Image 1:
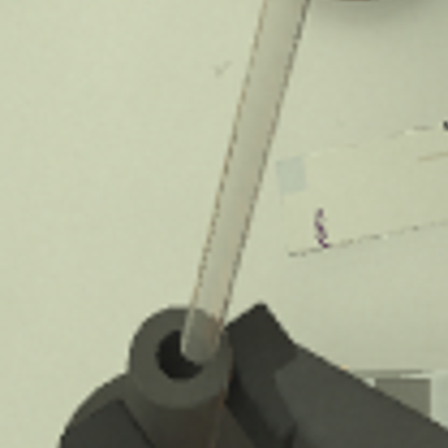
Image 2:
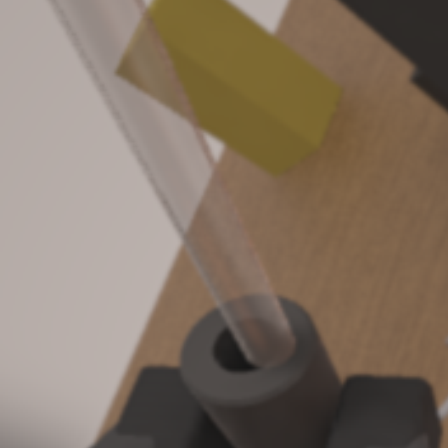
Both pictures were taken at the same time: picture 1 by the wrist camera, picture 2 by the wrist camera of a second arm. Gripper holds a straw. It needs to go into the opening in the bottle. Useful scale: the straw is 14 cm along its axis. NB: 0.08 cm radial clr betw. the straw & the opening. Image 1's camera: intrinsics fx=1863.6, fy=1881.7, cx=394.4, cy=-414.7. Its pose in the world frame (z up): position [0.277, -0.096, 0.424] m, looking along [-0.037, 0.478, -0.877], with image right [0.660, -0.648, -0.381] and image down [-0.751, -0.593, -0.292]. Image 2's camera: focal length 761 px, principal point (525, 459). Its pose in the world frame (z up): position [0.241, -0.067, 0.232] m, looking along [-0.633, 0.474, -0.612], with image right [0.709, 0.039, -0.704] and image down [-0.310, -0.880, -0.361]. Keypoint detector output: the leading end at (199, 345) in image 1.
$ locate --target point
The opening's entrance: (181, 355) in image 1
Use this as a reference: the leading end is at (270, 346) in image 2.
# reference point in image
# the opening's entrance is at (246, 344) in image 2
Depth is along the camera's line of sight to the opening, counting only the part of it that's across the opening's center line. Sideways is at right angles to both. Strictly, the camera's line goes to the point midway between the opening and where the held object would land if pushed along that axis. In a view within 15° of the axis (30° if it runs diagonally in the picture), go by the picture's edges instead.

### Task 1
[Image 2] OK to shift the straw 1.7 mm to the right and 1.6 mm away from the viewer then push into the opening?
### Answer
Not yet. That move goes the wrong way. Shift the straw 1.7 mm to the left and 1.6 mm away from the viewer. Then guide it straight in.
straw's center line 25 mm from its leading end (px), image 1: (226, 238)
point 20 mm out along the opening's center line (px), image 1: (195, 275)
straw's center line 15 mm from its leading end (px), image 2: (206, 219)
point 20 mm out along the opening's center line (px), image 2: (134, 160)
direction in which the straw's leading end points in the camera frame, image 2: [0.01, 0.47, 0.88]
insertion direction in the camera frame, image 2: [0.05, 0.48, 0.88]
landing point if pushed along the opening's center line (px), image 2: (271, 348)
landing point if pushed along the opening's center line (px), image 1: (198, 346)
